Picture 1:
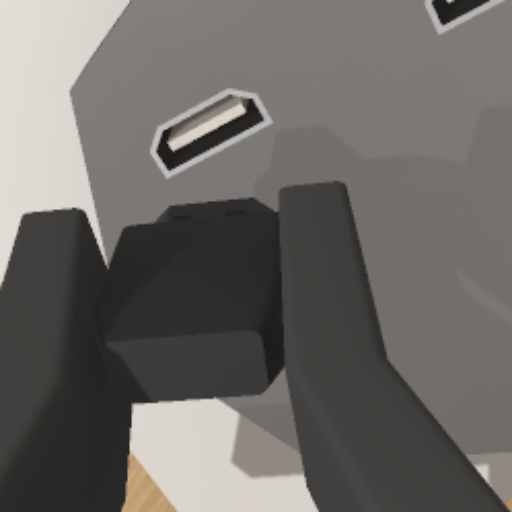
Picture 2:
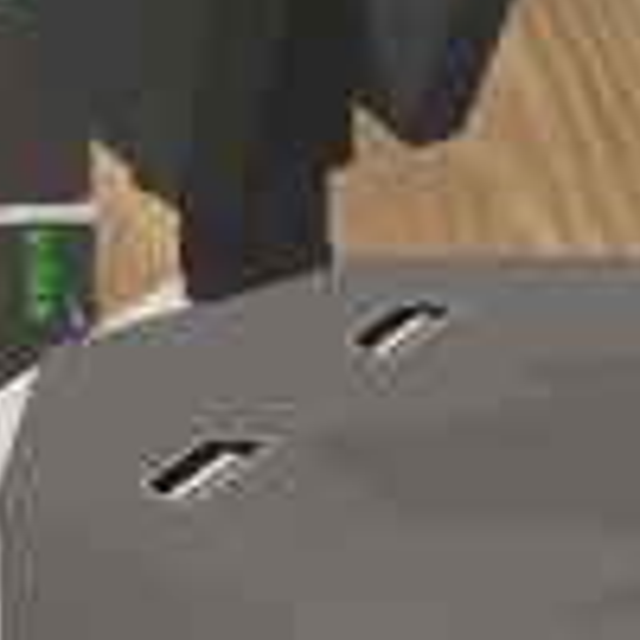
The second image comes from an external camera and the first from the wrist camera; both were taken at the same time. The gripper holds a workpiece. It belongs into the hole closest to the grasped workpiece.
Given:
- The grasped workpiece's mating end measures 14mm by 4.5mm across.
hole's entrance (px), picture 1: (206,129)
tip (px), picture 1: (214,218)
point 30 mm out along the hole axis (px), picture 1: (183,230)
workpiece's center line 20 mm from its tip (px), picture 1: (198,300)
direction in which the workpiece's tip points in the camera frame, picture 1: [0.06, -0.50, 0.86]
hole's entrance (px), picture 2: (203,466)
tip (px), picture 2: (250,281)
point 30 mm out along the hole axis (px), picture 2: (191,123)
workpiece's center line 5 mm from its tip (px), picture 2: (248,223)
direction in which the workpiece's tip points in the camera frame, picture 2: [0.01, 0.94, 0.33]
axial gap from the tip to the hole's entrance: 17 mm
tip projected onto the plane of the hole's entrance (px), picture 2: (256,475)
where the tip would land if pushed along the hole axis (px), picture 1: (223,163)
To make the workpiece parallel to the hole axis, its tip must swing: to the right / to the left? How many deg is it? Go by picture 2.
0.8° left
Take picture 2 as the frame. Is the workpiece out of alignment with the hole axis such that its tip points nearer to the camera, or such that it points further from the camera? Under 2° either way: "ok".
ok
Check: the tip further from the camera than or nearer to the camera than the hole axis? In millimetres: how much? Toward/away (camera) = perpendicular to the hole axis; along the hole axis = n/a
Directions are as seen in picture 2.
3 mm nearer
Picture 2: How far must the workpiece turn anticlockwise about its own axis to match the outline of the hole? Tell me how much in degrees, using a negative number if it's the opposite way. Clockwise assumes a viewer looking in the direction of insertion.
22.3
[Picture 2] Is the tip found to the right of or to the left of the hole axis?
right
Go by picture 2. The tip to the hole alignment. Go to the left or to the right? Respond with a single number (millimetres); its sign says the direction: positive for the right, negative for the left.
-4
